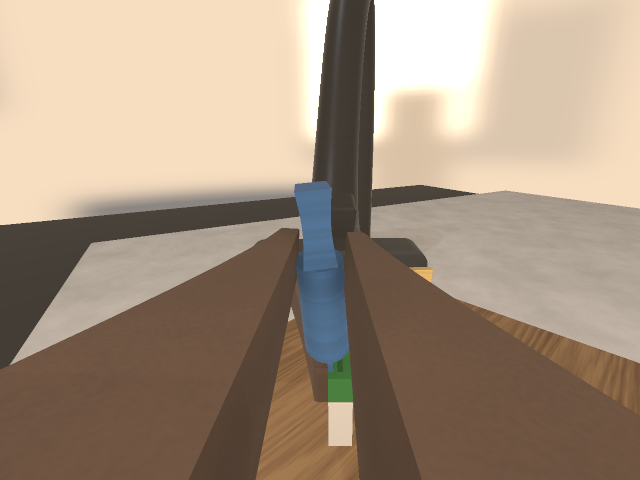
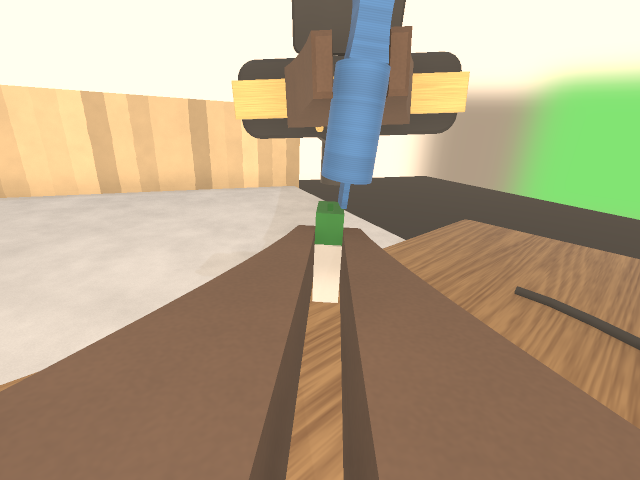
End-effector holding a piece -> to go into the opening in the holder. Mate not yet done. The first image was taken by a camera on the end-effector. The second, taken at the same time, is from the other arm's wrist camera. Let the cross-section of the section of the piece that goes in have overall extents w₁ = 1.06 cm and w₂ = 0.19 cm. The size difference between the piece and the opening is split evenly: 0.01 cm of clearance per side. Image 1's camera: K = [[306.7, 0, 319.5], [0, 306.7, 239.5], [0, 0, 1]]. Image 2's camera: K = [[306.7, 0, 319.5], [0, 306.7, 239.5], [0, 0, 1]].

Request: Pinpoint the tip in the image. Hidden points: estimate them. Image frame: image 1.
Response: (329, 362)
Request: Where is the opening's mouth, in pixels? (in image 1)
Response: (339, 361)
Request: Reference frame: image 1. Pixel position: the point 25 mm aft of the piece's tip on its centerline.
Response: (323, 304)
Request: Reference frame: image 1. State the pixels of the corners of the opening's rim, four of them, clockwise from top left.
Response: (336, 352), (341, 352), (343, 371), (337, 371)
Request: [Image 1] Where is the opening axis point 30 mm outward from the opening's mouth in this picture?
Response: (339, 292)
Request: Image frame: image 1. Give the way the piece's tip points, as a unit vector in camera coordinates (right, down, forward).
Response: [0.09, 0.95, 0.30]
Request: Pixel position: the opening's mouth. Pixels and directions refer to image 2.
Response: (330, 207)
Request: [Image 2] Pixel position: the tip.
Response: (341, 205)
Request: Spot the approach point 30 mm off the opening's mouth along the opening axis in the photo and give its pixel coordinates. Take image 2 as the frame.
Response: (335, 114)
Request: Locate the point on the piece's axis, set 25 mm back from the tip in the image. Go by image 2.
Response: (353, 130)
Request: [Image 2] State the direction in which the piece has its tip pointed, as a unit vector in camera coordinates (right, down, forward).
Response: [-0.12, 0.93, 0.34]
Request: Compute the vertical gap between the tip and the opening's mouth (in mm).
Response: 0.7 mm
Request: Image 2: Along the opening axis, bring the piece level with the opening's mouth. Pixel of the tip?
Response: (341, 207)
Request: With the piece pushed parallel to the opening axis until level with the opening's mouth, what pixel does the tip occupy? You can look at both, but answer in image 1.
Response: (329, 363)
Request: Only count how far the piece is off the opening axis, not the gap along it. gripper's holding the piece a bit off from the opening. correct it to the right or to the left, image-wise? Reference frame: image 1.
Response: to the right
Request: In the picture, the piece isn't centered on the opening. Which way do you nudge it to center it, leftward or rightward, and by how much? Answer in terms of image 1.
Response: Rightward, 3.9 mm
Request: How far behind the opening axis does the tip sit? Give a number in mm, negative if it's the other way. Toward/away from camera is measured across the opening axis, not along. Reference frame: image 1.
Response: -1.1
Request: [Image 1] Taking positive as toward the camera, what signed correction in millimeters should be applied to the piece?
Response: -1.1 mm
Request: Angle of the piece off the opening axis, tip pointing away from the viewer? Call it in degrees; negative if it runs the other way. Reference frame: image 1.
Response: 0
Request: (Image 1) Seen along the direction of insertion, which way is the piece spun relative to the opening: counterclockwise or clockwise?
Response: It's spun counterclockwise.
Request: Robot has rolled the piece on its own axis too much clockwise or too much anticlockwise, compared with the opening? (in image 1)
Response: anticlockwise
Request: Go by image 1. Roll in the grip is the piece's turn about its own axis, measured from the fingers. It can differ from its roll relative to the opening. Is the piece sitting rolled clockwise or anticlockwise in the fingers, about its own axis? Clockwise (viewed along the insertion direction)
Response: Anticlockwise
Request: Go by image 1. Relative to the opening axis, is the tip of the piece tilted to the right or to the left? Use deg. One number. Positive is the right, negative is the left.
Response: +4
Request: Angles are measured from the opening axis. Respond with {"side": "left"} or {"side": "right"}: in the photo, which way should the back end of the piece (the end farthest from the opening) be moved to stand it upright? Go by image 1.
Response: {"side": "right"}
